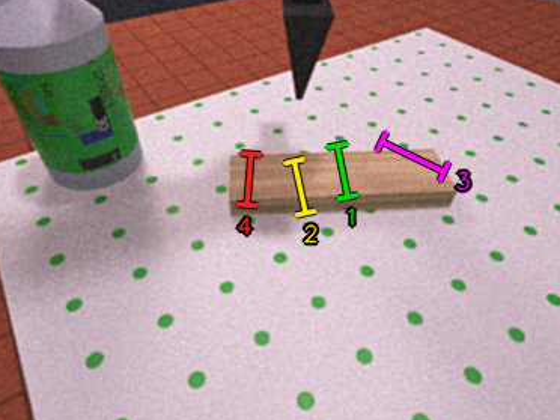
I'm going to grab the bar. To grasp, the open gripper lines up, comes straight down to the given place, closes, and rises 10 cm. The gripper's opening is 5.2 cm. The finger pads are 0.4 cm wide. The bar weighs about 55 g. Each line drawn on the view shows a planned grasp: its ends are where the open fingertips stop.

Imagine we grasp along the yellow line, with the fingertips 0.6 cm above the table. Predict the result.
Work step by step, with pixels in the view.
Open fingertips: (294, 161) and (305, 213)
Way in: clear.
The fingers overlap it by 0.9 cm from their tips.
Width at the pads: 4.4 cm
Once gripped, the pads press on it head-on.
Weight: about 55 g
Center of mass: (337, 180), 2.6 cm horizontally from the middle of where it's gripped
The pads can hold that.
Answer: It's held firmly, and lifts cleanly.
